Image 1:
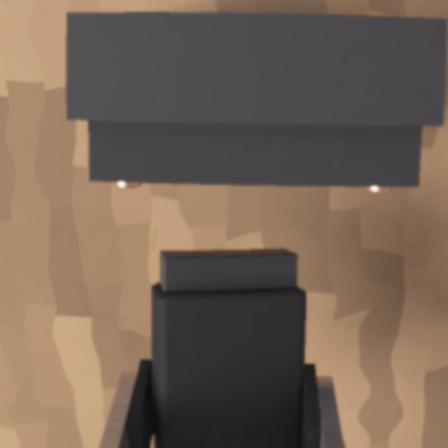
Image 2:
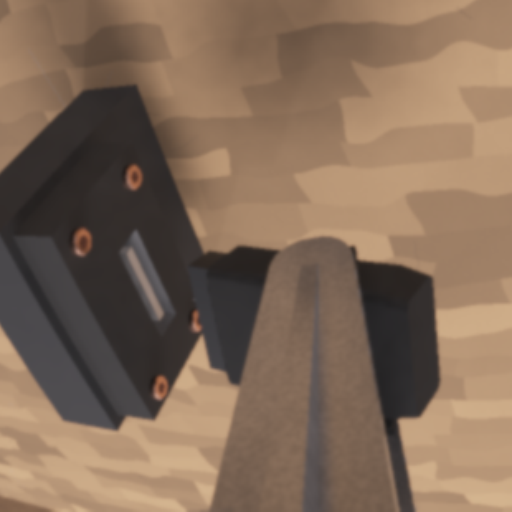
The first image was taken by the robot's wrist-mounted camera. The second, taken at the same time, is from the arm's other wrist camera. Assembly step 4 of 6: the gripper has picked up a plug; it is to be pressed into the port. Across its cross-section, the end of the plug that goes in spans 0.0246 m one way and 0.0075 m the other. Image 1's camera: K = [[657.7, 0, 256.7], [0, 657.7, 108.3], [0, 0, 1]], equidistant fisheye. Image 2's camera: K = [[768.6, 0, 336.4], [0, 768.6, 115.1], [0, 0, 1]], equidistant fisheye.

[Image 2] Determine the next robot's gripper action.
Swing the plug's tail end 6° toward the top of the picture and 7° further from the camera, pivoting on its tip. Roll it 15° anticlockwise, as seen from its tail end. Move the plug 5 mm toward the top of the picture and 1 mm further from the camera. Then slide it straight in.
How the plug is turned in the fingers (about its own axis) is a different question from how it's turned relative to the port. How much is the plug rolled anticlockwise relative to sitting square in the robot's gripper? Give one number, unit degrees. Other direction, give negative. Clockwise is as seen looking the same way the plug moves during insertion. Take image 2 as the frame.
-15
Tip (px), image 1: (228, 252)
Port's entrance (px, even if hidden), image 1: (245, 164)
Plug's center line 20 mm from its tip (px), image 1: (227, 355)
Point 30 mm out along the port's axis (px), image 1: (243, 314)
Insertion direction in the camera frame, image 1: [0.02, -1.00, -0.10]
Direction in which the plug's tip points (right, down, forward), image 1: [0.01, -1.00, 0.07]
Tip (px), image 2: (208, 310)
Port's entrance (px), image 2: (148, 285)
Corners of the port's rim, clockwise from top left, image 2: (136, 229), (175, 313), (161, 337), (119, 252)
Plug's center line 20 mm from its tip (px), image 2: (290, 326)
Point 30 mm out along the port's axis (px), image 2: (272, 290)
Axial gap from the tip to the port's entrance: 16 mm
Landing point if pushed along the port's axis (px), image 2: (145, 306)
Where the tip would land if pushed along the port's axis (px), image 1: (228, 168)
